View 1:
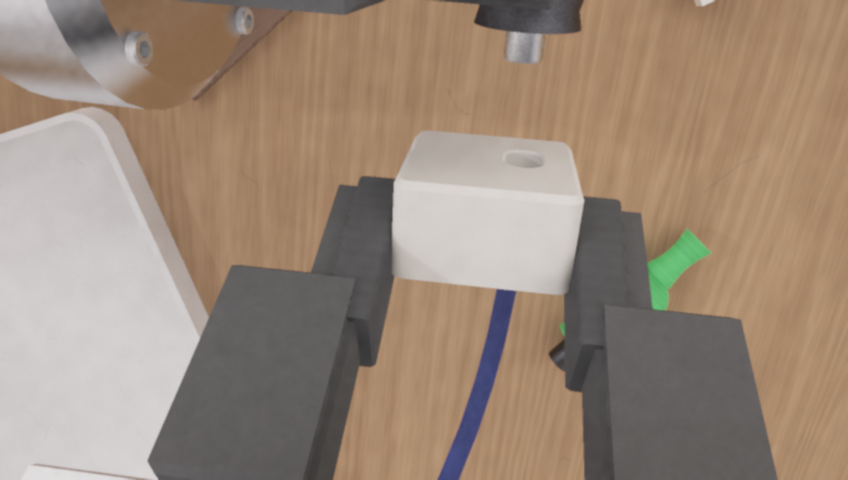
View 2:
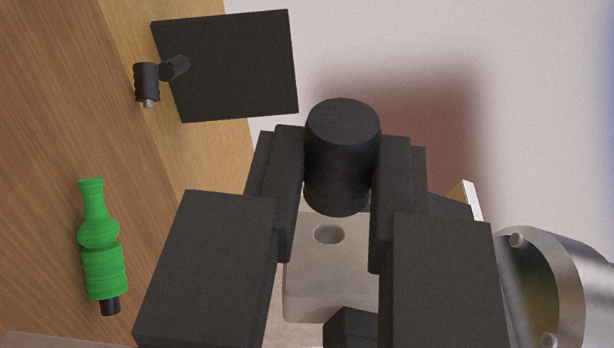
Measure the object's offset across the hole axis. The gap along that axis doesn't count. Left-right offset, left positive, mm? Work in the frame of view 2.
-1 mm
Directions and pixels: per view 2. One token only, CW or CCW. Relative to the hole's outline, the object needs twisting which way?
CCW
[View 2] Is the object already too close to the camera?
Yes
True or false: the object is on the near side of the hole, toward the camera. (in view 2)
True
